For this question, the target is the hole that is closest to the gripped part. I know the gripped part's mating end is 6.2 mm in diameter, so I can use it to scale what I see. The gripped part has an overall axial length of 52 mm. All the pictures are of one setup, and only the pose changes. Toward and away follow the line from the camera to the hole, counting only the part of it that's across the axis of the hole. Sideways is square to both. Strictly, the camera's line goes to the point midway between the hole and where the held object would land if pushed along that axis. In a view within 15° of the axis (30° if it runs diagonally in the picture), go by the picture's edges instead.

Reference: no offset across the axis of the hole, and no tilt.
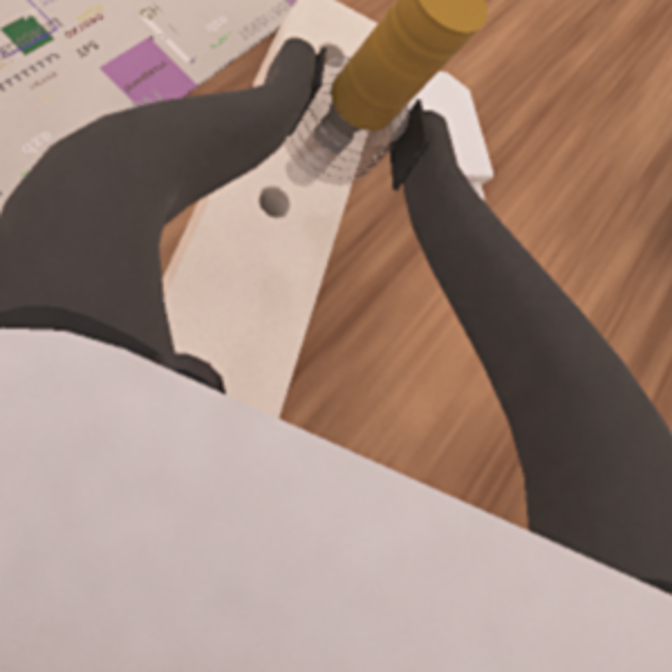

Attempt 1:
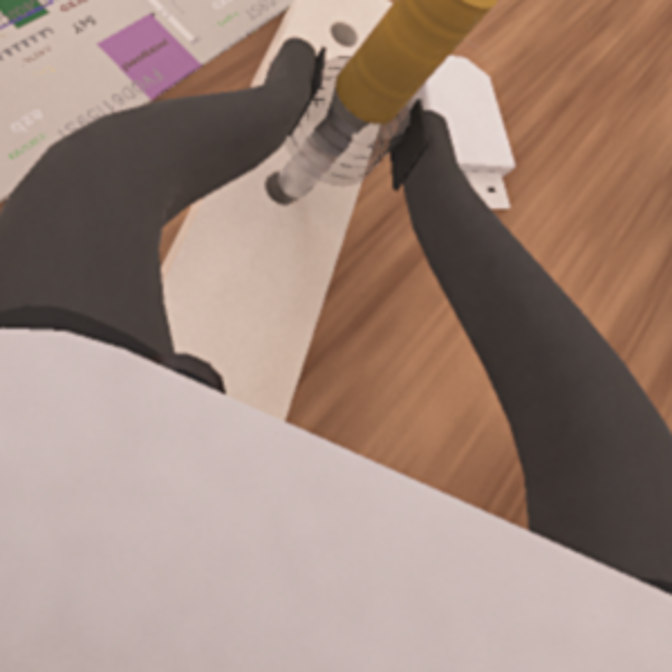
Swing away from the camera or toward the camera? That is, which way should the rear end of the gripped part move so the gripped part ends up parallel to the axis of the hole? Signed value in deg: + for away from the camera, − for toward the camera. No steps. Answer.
-9
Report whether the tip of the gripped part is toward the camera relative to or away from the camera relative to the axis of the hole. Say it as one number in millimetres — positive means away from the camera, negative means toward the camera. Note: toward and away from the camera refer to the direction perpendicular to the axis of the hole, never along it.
+0.7
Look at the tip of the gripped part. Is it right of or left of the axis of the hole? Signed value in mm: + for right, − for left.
+0.9
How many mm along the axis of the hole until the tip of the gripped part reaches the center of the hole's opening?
2.0 mm

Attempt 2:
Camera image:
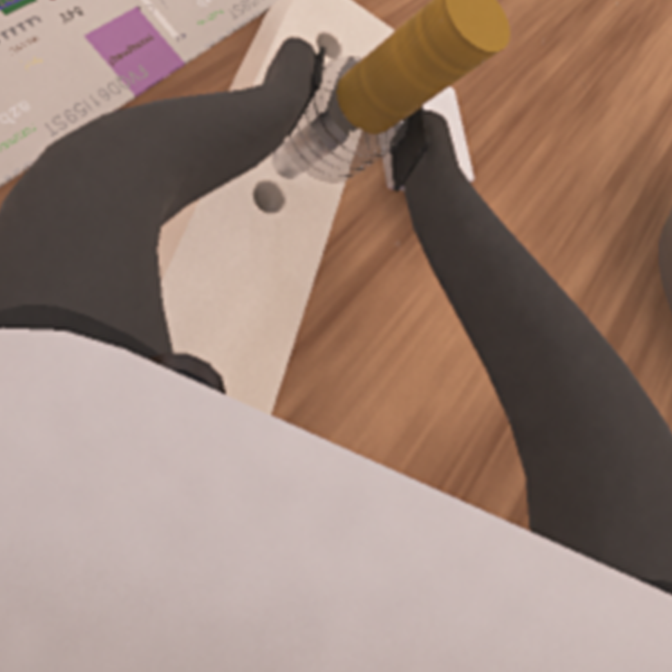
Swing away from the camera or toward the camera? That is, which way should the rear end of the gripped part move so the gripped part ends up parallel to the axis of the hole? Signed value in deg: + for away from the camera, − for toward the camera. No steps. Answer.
0
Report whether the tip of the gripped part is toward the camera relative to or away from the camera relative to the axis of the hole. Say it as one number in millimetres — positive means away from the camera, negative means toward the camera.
+2.0
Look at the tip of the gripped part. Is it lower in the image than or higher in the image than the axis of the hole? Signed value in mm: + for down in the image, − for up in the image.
-3.0
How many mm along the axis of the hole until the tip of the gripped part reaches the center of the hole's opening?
7.3 mm

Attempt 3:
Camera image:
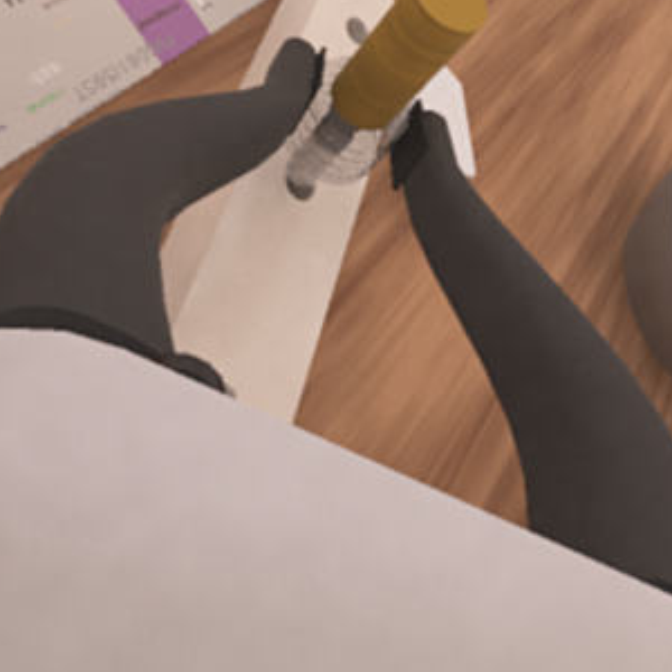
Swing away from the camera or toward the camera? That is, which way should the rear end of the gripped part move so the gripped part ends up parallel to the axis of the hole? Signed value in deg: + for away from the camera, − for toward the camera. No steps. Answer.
+10
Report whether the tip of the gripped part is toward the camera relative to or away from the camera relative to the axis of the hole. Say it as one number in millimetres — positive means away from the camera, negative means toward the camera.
-0.8
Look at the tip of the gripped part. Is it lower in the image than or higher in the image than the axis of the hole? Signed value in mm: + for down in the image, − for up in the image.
-1.9
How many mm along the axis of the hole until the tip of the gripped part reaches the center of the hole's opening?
2.0 mm

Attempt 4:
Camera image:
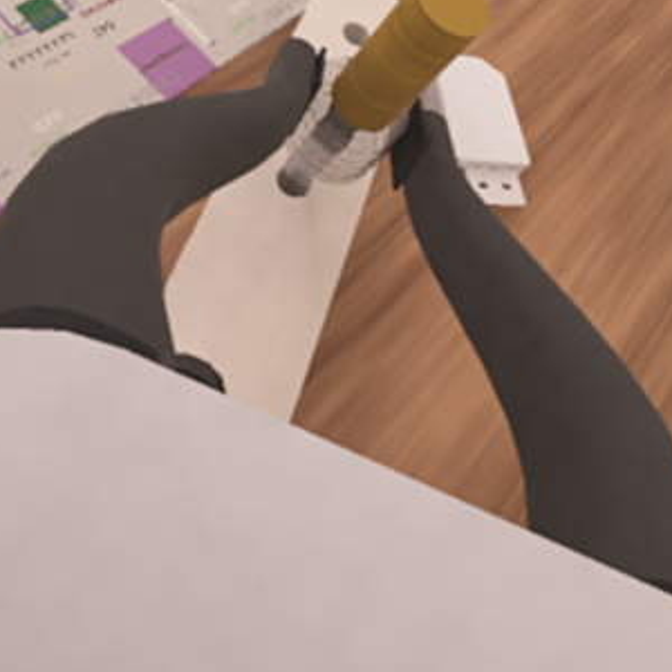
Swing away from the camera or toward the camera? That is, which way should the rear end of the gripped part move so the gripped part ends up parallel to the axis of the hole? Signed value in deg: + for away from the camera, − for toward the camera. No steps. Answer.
0
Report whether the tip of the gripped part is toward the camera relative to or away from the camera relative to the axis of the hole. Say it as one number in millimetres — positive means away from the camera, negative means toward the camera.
+1.5
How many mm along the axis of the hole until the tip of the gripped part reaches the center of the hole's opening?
1.9 mm

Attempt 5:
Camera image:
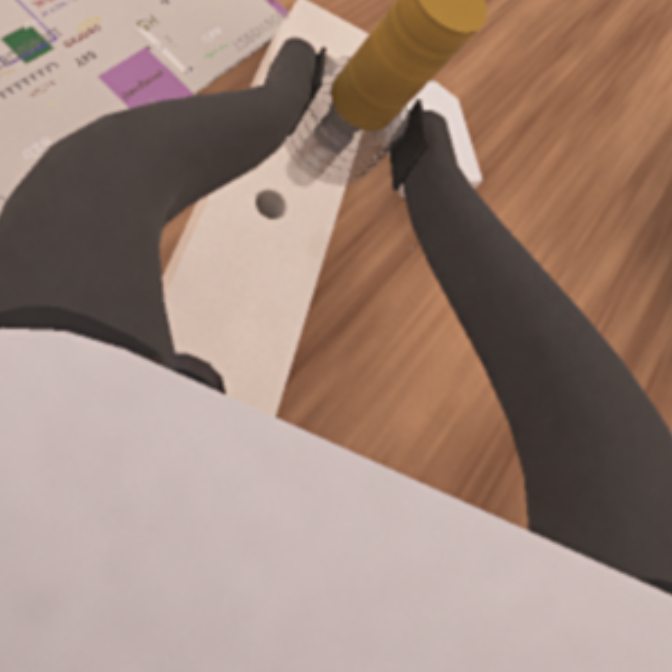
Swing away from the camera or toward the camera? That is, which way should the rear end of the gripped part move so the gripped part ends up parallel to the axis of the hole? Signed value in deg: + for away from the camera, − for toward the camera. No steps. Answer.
+2
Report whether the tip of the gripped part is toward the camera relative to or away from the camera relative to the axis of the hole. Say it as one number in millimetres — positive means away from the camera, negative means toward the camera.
-2.2
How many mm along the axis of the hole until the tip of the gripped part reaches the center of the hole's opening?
16.9 mm

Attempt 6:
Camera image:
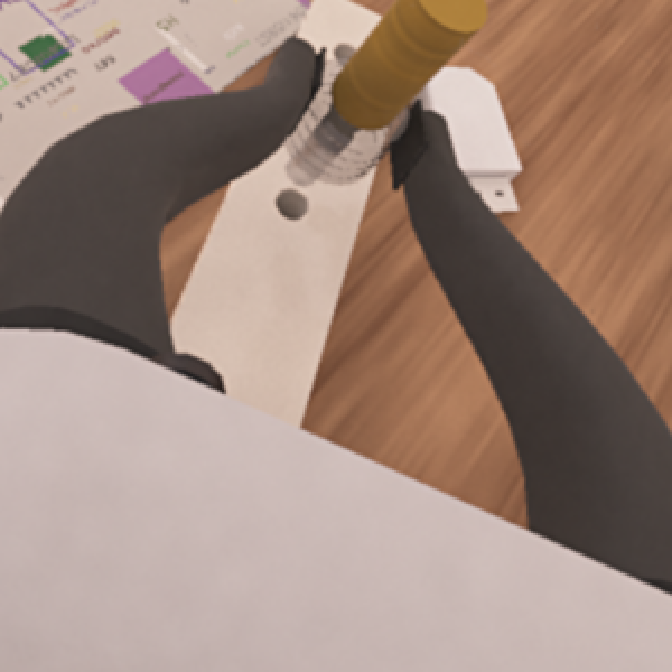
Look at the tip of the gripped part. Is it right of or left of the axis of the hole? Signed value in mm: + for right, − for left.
-2.0
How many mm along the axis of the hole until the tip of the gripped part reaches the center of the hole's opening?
10.6 mm
